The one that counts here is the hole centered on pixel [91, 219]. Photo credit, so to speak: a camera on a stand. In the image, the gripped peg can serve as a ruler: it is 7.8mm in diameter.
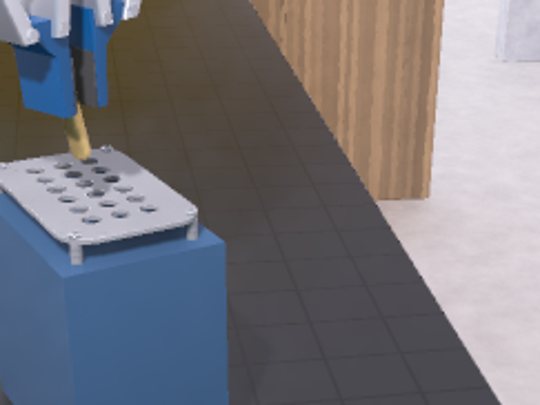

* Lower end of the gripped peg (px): [83, 159]
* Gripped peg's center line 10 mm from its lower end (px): [77, 136]
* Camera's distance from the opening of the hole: 48.9 cm
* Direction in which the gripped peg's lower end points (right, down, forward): [0.10, 0.79, 0.61]
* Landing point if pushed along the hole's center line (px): [87, 213]
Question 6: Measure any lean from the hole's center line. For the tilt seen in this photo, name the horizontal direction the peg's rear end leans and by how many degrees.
Left, 9°
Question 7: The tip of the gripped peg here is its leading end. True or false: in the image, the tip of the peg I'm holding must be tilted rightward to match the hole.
False
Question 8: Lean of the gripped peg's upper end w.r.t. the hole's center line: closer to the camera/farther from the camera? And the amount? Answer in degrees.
Unclear from this view: somewhere between 29° closer and 0°. I'd look again from closer, or from another side.
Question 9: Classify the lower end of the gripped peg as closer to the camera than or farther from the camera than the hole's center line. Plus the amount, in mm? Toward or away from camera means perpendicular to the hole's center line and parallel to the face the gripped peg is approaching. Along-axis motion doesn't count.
Unclear from this view: probably between 1 mm closer and 9 mm farther. A closer look or another angle would help.
